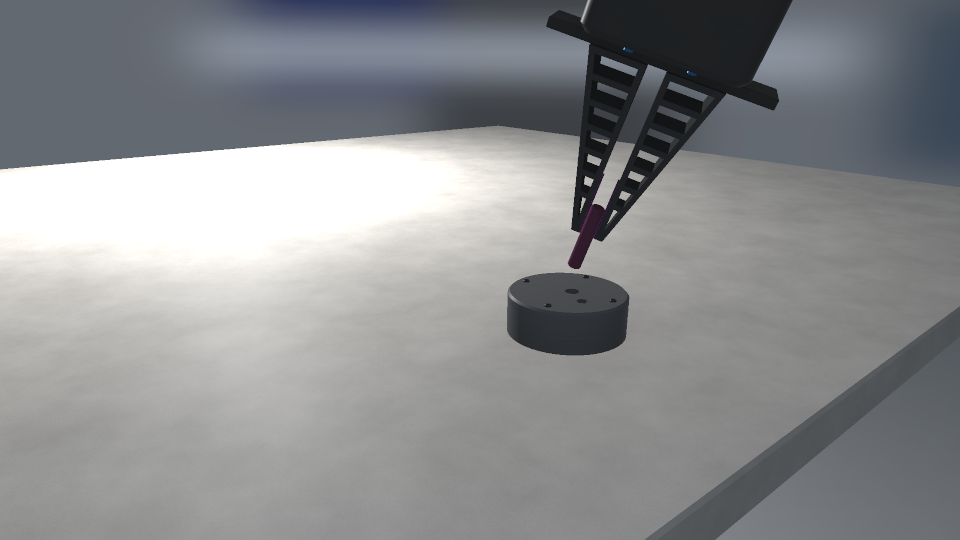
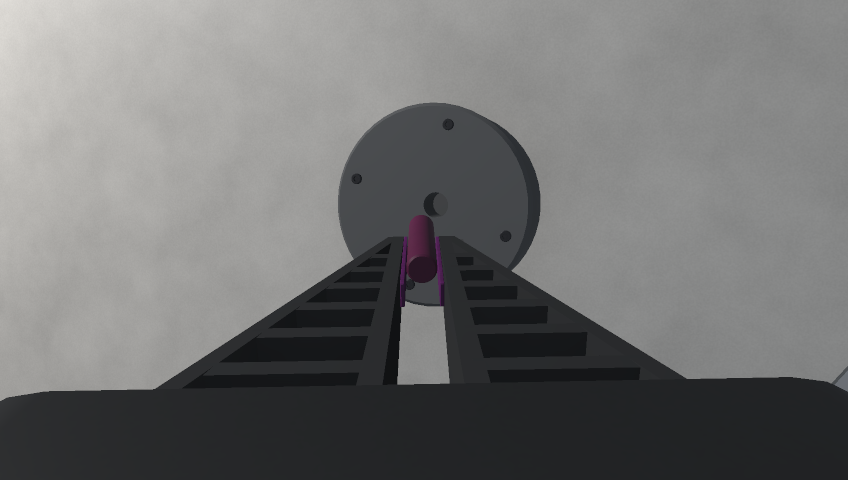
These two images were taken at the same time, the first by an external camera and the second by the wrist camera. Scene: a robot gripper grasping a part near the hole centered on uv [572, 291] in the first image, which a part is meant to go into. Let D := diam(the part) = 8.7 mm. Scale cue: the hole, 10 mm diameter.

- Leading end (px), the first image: (573, 265)
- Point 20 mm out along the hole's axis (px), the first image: (574, 262)
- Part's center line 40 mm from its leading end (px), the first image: (595, 213)
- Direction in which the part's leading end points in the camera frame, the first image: [-0.26, 0.80, 0.55]
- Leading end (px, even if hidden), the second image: (421, 226)
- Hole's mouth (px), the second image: (435, 205)
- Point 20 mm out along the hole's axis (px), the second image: (419, 207)
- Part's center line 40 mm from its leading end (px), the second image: (421, 264)
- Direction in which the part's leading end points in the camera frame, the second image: [-0.02, -0.28, 0.96]
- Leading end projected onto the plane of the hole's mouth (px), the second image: (437, 222)
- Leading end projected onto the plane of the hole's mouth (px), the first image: (572, 294)
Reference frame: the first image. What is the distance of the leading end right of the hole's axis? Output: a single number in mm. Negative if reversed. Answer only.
0
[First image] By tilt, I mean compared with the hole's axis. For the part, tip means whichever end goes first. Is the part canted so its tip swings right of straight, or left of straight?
Left
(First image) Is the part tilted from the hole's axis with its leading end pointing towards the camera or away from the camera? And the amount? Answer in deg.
Away, 13.8°
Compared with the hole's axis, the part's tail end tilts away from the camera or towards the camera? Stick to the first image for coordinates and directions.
Towards
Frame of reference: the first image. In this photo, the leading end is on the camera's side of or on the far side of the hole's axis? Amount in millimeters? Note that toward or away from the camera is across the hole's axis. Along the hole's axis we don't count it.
Camera's side, 7 mm
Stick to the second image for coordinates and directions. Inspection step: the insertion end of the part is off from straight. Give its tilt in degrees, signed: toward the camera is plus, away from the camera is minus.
-16.3°
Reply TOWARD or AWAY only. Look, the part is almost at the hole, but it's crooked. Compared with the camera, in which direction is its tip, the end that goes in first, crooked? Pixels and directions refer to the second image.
AWAY
